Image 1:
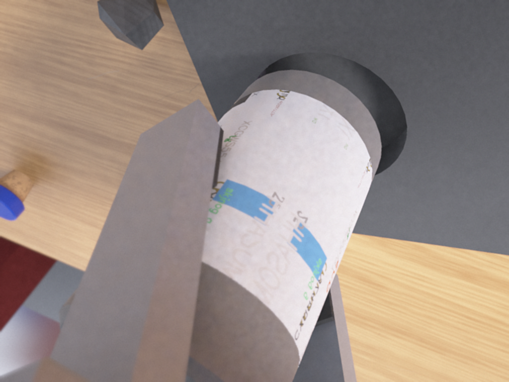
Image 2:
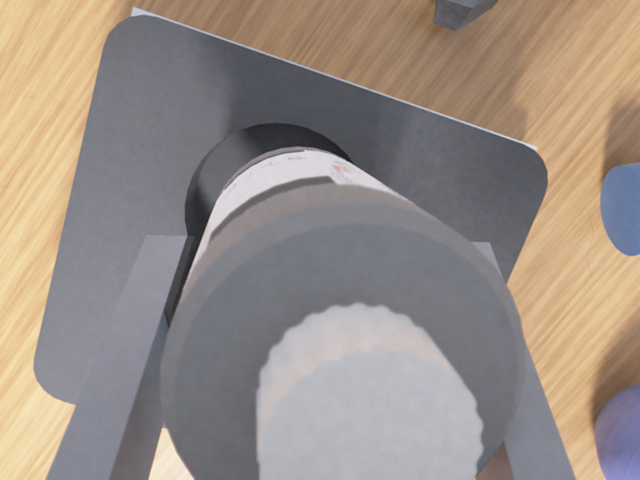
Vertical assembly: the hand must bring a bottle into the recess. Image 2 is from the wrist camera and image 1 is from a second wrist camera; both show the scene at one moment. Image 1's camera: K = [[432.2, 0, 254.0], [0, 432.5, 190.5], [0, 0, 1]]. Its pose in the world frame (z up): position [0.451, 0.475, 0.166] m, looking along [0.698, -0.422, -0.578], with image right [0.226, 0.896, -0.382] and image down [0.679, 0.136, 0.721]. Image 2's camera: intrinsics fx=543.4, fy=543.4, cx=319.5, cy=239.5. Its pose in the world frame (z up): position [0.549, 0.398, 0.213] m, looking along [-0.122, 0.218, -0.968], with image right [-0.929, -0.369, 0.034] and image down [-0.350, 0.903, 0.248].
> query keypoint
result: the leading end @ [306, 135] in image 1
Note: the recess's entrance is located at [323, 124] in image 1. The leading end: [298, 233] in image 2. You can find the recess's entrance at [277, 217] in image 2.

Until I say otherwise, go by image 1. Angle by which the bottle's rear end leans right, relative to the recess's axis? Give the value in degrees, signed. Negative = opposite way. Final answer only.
-4
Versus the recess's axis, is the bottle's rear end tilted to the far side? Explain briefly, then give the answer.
If it were straight, the bottle would be seen about 45° from end-on
It's seen about 42° from end-on
Its rear end leans 45 - 42 = 3° to the near side, so its leading end points to the far side
So: No
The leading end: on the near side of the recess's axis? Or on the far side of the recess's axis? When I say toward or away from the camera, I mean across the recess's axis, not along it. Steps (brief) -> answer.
Image 1: leading end at [306, 135], recess at [323, 124]
Image 2: leading end at [298, 233], recess at [277, 217]
Let g be the gap along the axis, d the offset away from image 1's camera, and s the offset to the right in image 1
s ≈ -3.3 mm
In image 1 it looks 5.1 mm out along the axis: 0.68 g + 0.73 d + 0.01 s = 5.1
In image 2 it looks 6.3 mm across the axis (right is positive): -0.81 d - 0.59 s = 6.3
Solving: g = 13.3 mm, d = -5.4 mm
So: Near side
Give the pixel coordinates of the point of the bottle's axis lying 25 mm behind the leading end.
[275, 188]
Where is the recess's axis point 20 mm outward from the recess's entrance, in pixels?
[304, 165]
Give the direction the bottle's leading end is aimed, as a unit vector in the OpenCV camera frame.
[0.43, -0.66, 0.62]
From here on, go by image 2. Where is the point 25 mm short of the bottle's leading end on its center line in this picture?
[306, 259]
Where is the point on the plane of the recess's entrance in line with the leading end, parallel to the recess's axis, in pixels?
[298, 222]
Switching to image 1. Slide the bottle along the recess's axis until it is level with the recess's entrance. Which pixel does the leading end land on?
[319, 109]
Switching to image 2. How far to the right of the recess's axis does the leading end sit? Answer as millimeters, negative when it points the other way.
6.0
